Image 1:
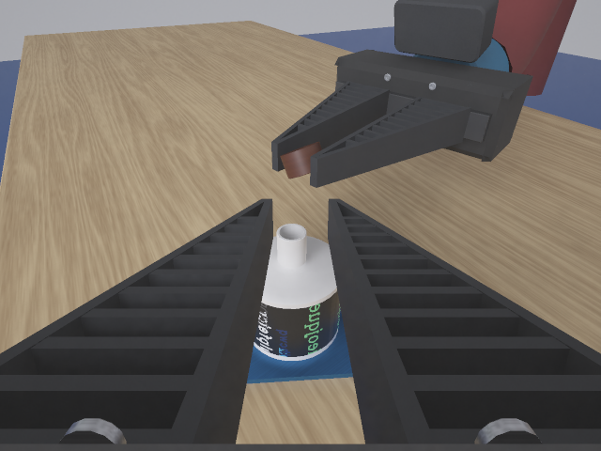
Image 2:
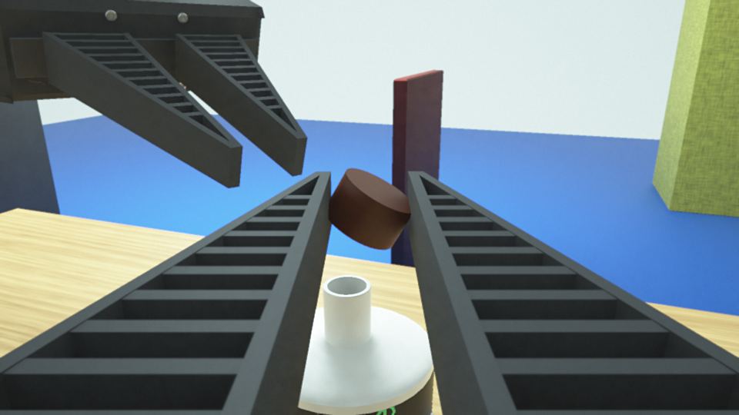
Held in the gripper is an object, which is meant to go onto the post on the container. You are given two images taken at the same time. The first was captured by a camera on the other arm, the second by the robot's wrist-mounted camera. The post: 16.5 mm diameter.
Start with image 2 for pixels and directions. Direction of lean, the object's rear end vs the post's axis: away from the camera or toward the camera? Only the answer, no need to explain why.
Toward
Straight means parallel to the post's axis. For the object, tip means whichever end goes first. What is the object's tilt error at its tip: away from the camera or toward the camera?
The tip is off by 4° away from the camera.
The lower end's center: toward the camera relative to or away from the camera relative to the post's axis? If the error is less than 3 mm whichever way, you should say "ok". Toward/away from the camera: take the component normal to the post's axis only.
Toward
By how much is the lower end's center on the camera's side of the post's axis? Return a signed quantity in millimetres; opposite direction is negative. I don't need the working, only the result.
18
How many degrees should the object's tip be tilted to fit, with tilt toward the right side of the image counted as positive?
29°
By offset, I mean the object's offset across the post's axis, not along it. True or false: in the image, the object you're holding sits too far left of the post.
False
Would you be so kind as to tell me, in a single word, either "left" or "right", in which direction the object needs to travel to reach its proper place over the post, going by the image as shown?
left
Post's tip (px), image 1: [291, 231]
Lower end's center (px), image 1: [307, 171]
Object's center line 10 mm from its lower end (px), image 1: [301, 153]
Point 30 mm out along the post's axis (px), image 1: [291, 183]
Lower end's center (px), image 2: [358, 226]
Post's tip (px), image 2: [347, 285]
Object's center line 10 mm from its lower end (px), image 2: [375, 198]
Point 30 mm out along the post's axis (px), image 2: [345, 200]
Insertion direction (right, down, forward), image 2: [0.00, 0.95, 0.31]
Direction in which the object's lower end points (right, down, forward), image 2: [-0.49, 0.81, 0.31]
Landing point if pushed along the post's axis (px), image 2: [359, 313]
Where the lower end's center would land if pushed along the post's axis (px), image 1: [306, 214]
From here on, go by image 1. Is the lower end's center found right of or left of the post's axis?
Right
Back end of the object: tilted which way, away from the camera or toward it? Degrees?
Away from the camera, 22°
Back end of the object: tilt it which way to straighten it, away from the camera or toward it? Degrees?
Toward the camera, 22°
